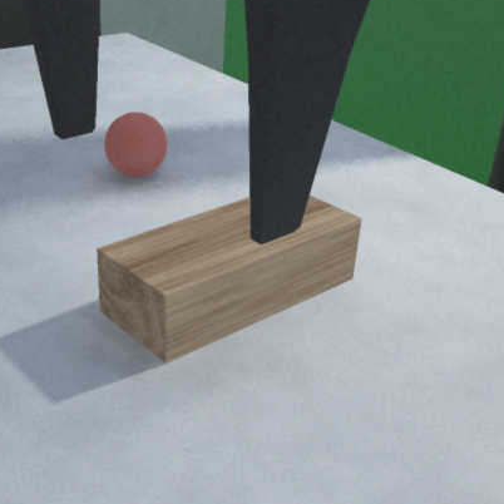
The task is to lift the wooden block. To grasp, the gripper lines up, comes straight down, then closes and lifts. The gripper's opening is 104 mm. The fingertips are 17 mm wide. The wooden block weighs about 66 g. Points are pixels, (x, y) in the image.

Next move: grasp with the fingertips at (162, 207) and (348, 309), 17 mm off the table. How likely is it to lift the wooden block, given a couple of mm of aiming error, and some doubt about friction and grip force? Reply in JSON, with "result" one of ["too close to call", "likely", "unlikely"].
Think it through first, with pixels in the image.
Way in: clear.
The fingers overlap it by 10 mm from their tips.
Width at the pads: 41 mm
Once gripped, the pads press on it head-on.
Weight: about 66 g
Center of mass: (232, 264), 6 mm horizontally from the middle of where it's gripped
The pads can hold that.
Answer: {"result": "likely"}
